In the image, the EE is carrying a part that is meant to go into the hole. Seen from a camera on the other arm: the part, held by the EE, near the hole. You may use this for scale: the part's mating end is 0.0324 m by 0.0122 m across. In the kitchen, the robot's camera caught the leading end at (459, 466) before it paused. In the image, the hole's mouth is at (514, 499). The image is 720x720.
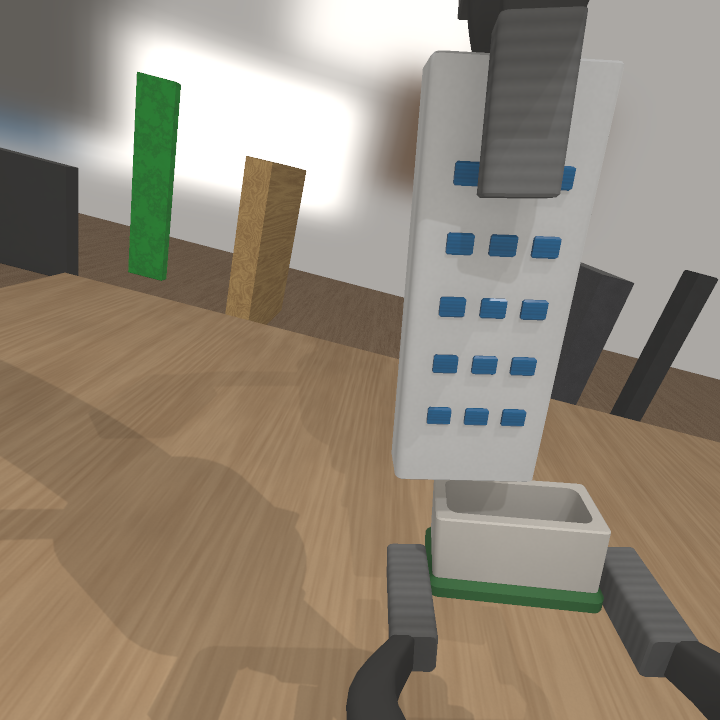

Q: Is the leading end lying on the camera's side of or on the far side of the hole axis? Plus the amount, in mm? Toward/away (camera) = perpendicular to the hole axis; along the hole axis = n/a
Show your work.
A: Leading end at (459, 466), hole at (514, 499)
Gap along the axis ≈ 10.4 mm
Pushed straight in, it lands at (456, 501)
Its miss has a component of 13.0 px towards the camera
Scale that way ≈ 2.38 px/mm
Offset = 13.0 / 2.38 = 5.5 mm
=> Camera's side, 5.5 mm
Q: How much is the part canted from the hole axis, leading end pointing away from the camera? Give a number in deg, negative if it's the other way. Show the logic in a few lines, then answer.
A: If it were straight, the part would be seen about 58° from end-on
It's seen about 57° from end-on
Its tail end leans 58 - 57 = 1° towards the camera, so its leading end points away from the camera
=> 1
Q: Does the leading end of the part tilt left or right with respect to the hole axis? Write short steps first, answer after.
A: Leading end at (459, 466)
50 mm back along its center line: (490, 257)
If it were straight, that would be at (476, 255)
The difference has a component of 14.2 px right
At about 5.06 px/mm, that's 14.2 / 5.06 = 2.8 mm
Its tail end leans asin(2.8 / 50) = 3° that way, so its leading end points left
=> Left
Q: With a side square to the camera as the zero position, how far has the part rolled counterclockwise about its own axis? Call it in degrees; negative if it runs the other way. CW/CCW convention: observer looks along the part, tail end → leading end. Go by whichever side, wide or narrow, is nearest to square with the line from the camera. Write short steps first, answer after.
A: Across its leading end, its midline runs from (394, 464) to (523, 467)
Square to the camera, that would run from (395, 453) to (527, 479)
So it's rolled about 18° counterclockwise
=> 18
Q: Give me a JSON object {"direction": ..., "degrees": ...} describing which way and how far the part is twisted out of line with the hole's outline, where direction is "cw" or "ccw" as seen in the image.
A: {"direction": "ccw", "degrees": 9}
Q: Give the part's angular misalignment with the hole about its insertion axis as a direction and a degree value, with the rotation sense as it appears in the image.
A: anticlockwise 9 deg
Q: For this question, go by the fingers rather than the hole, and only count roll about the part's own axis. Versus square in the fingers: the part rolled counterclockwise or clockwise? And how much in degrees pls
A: Counterclockwise, 9°
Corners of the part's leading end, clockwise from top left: (392, 451), (514, 454), (532, 481), (397, 478)
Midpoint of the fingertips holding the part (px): (503, 198)
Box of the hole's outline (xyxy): [444, 479, 596, 524]
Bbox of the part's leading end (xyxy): [392, 451, 532, 481]
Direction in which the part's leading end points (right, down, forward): [-0.04, 0.93, 0.36]
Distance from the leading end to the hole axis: 14.9 mm
